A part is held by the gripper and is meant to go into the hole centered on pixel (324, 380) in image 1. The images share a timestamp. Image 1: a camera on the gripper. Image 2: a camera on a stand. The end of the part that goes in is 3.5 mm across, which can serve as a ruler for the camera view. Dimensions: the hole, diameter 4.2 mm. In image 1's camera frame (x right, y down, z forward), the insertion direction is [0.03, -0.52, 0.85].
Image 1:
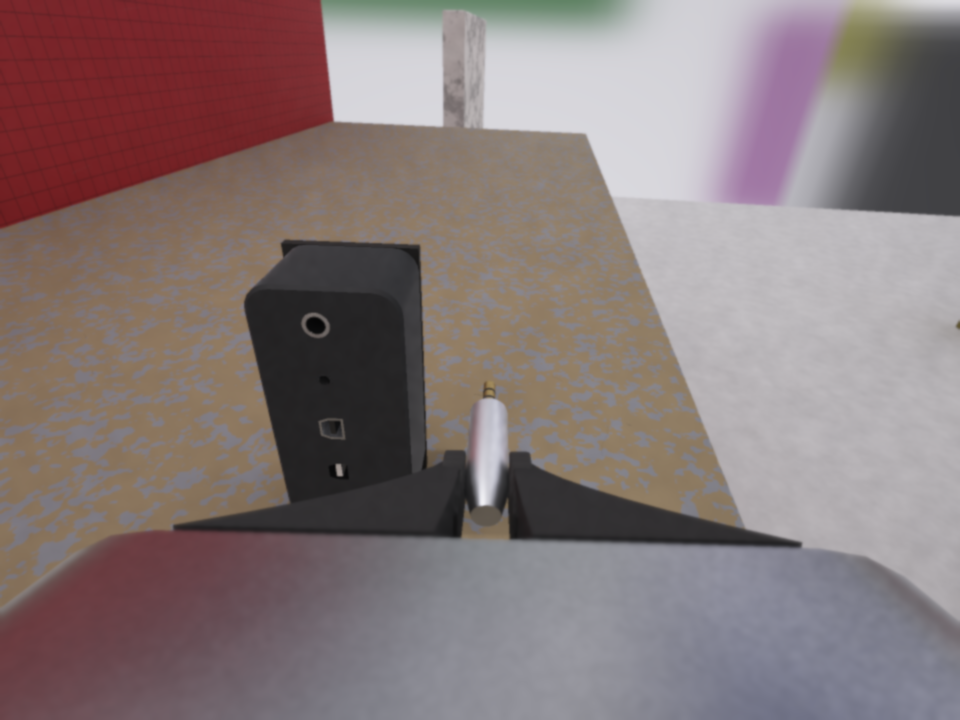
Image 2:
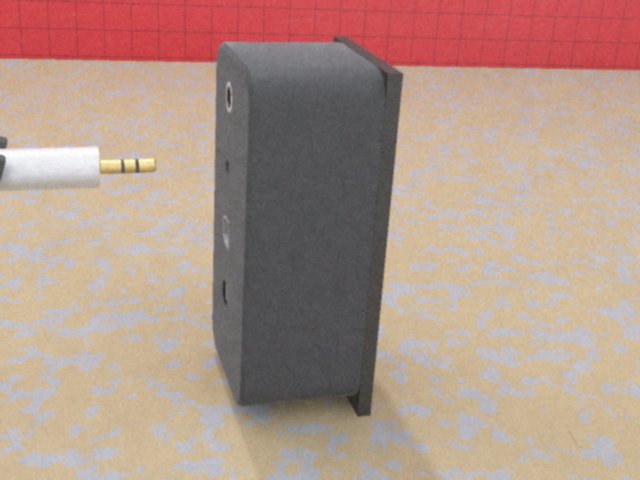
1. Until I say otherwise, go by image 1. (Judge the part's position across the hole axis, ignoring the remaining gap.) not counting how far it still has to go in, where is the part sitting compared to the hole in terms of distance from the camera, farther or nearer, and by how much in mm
nearer, 38 mm
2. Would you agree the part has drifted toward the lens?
Yes
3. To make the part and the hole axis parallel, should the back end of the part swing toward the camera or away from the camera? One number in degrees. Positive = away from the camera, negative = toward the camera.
0
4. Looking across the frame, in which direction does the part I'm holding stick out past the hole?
To the right.
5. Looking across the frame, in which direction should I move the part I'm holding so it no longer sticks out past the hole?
To the left.
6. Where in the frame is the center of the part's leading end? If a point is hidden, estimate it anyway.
(489, 384)
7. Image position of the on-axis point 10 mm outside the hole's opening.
(316, 396)
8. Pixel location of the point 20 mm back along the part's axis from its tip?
(488, 427)
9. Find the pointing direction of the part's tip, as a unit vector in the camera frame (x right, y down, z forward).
[0.03, -0.52, 0.85]
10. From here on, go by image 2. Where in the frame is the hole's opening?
(227, 166)
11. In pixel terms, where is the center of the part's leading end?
(155, 165)
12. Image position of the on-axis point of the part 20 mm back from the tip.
(73, 168)
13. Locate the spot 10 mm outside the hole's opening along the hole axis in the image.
(196, 167)
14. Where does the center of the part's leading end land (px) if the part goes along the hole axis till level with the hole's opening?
(273, 161)
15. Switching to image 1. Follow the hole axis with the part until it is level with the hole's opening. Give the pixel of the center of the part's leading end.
(490, 335)
